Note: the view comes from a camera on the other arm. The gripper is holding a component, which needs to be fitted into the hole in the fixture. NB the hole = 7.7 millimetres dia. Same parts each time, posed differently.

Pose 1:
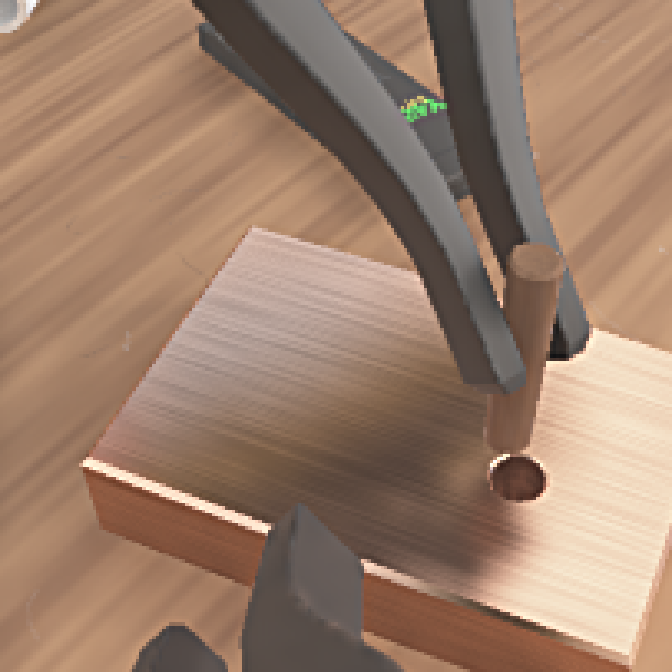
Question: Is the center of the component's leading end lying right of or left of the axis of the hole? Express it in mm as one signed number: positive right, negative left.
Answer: -2.5

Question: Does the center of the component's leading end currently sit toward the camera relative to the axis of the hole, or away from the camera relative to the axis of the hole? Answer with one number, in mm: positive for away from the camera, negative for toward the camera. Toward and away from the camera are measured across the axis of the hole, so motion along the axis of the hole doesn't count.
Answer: 2.3

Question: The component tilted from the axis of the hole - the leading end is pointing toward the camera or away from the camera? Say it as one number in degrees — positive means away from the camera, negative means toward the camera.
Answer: 0

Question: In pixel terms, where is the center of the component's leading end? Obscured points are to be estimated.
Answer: [506, 437]

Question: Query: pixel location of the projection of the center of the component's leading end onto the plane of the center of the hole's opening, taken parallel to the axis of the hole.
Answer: [502, 460]

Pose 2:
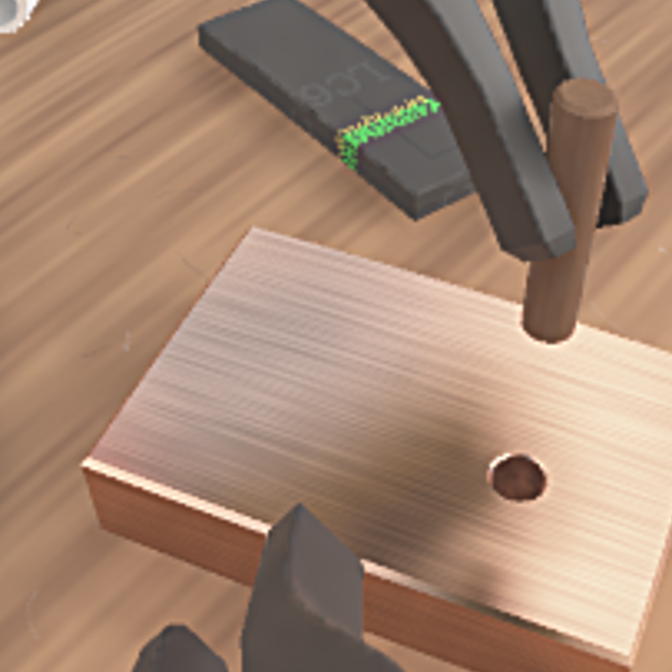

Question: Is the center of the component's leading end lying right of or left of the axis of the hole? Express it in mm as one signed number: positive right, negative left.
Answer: 0.0

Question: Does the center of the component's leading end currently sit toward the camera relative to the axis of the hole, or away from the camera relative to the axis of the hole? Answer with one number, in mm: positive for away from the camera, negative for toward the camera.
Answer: 0.0

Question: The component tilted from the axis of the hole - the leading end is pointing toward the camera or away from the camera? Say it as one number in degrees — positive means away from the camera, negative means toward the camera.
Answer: 0

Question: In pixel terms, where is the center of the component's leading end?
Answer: [547, 326]

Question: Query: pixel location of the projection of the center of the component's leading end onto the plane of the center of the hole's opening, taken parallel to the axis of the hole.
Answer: [518, 477]

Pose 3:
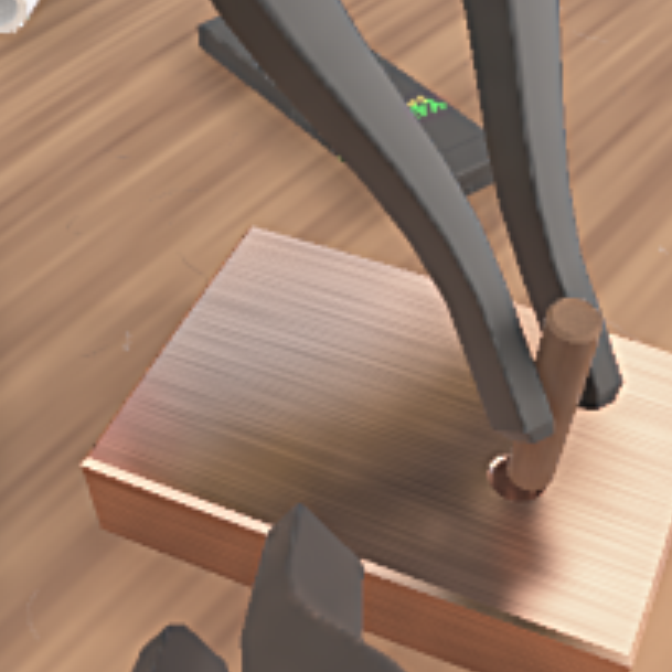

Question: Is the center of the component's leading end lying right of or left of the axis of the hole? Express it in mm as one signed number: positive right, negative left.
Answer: 1.4

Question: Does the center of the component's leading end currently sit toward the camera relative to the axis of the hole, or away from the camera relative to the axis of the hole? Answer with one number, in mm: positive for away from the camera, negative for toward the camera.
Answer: -1.1

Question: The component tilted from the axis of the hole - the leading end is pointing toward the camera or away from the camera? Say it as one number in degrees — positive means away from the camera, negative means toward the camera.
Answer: 4

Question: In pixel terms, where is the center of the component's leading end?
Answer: [530, 472]

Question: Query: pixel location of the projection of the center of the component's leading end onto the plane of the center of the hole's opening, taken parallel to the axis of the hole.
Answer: [527, 486]

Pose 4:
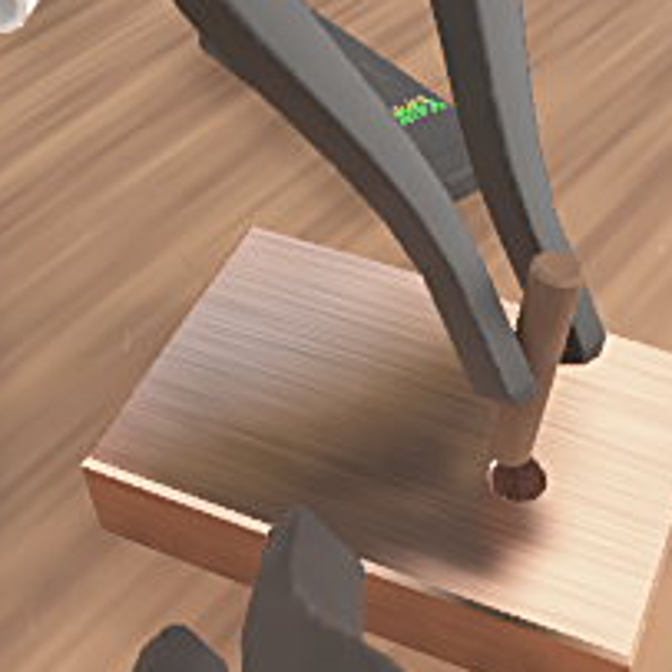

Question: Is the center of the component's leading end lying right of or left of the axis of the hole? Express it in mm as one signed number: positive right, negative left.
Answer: -2.1

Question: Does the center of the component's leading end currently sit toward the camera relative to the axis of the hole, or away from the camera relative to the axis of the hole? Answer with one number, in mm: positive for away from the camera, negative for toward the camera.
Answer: 1.7

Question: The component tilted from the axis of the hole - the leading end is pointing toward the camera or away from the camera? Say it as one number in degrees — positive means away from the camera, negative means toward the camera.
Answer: -4

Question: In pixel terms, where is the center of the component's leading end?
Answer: [507, 450]

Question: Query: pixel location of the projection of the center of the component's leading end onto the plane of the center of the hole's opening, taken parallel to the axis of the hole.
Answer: [505, 464]

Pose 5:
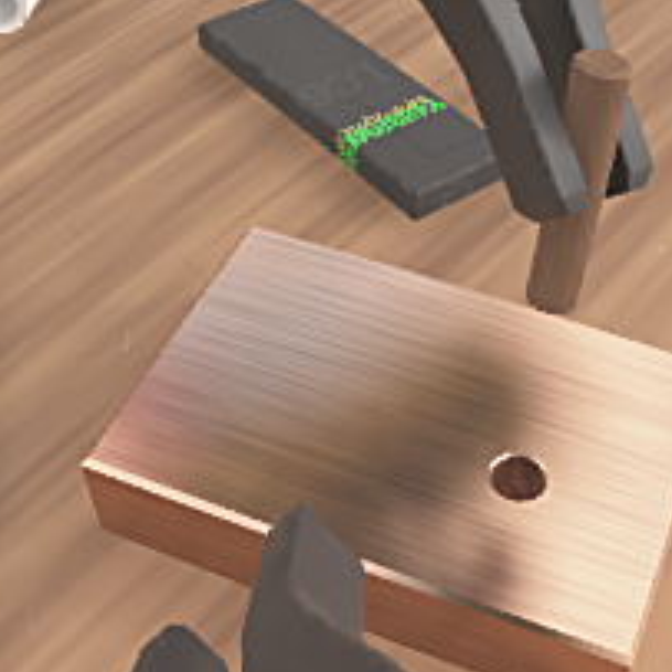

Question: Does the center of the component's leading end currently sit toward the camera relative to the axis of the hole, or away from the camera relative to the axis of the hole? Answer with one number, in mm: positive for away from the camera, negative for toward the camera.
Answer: 6.0

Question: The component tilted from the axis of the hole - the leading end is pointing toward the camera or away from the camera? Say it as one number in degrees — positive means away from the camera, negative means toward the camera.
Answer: -6

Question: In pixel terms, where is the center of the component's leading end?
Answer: [550, 301]

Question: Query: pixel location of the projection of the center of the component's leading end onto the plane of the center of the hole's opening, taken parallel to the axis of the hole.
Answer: [524, 442]

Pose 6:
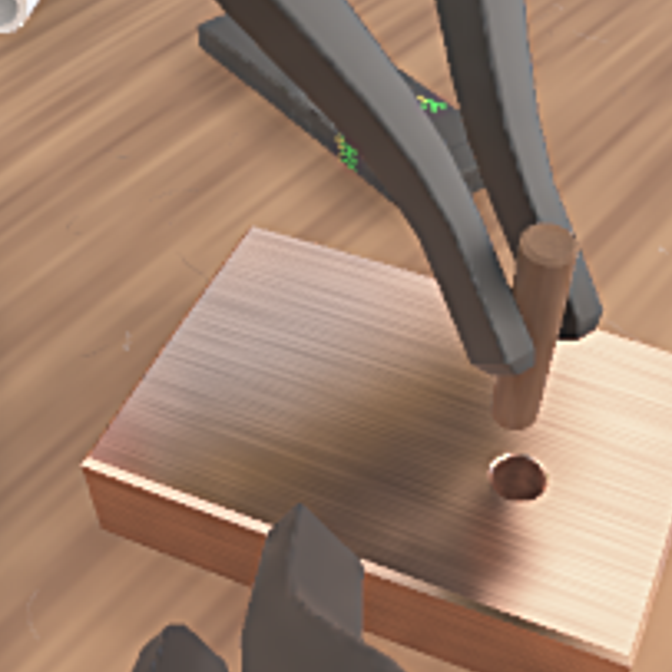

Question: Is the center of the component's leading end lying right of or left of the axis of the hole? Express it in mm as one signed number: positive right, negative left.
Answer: -2.2

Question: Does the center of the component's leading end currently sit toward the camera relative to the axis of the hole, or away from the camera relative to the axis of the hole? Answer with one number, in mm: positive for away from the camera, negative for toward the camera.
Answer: 2.6

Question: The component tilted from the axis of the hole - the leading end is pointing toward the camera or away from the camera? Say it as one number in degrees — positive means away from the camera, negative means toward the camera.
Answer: 5

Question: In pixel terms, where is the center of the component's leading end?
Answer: [513, 412]

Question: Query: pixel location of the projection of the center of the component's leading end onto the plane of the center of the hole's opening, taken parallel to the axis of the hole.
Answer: [505, 458]

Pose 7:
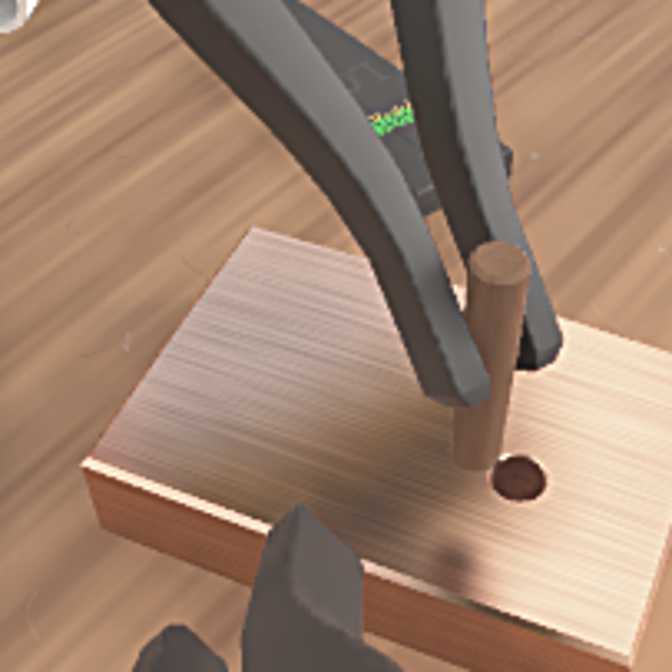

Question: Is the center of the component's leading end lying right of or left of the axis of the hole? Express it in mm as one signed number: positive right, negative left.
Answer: -6.0

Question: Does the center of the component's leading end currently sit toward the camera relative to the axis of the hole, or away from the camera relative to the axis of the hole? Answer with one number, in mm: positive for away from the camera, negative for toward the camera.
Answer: -6.7

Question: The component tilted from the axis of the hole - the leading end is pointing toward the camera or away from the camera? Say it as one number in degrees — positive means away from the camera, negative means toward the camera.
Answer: 0

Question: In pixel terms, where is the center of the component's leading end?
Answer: [474, 453]

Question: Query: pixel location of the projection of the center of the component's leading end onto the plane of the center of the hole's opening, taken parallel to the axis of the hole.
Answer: [466, 510]

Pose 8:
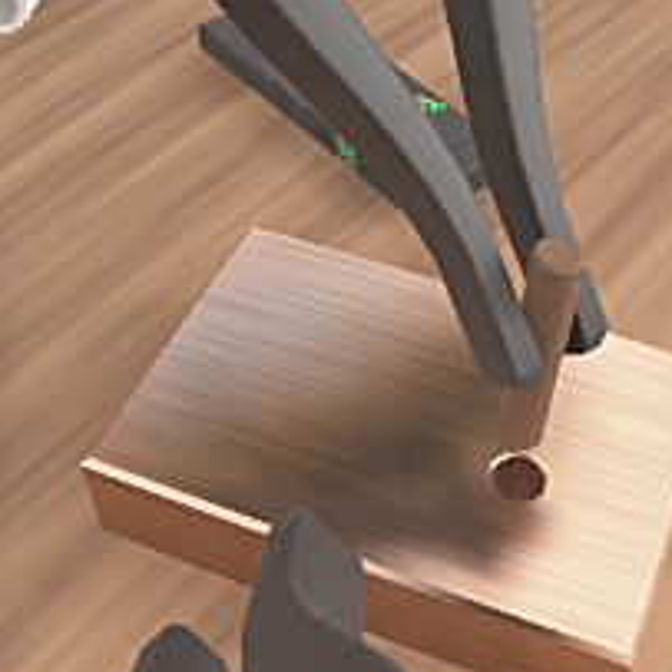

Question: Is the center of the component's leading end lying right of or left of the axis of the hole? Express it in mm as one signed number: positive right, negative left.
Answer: -1.0

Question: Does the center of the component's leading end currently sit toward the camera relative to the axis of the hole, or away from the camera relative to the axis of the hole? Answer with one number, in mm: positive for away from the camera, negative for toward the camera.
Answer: 4.3

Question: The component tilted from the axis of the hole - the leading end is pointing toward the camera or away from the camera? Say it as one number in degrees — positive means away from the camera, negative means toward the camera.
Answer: -2

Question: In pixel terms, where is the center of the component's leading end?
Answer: [519, 434]

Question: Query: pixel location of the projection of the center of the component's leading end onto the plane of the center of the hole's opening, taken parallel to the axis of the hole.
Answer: [516, 451]
